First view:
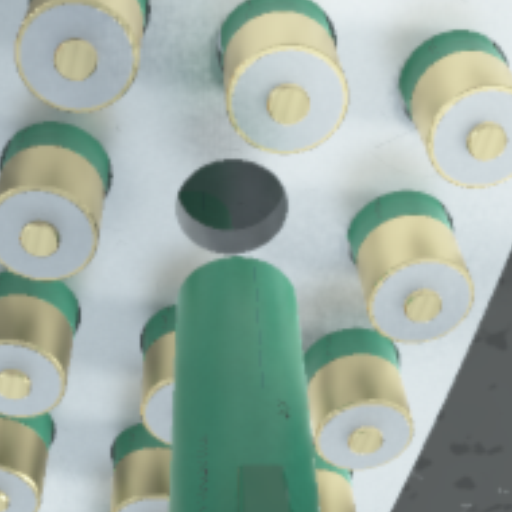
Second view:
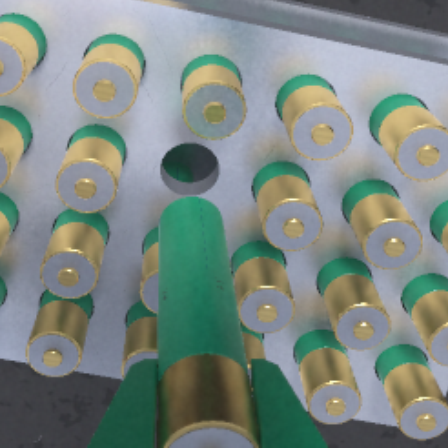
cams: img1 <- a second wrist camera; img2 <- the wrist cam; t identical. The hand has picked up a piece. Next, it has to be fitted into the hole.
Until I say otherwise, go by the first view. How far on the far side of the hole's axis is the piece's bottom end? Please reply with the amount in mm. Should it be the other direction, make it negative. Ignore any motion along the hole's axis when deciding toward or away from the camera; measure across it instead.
0.0
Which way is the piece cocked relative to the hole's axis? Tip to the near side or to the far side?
Near side
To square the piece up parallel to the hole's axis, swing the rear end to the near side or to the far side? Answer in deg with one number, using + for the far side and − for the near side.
-2
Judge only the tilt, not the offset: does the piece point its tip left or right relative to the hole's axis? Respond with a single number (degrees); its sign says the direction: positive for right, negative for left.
1
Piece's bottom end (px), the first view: (236, 301)
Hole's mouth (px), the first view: (231, 207)
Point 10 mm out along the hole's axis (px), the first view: (234, 247)
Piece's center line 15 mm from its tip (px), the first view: (239, 386)
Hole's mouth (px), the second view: (189, 169)
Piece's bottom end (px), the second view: (190, 223)
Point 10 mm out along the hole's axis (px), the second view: (190, 191)
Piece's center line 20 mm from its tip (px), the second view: (196, 292)
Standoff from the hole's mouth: 21.9 mm
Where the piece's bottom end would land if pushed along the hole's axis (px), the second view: (189, 170)
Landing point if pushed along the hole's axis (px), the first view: (230, 207)
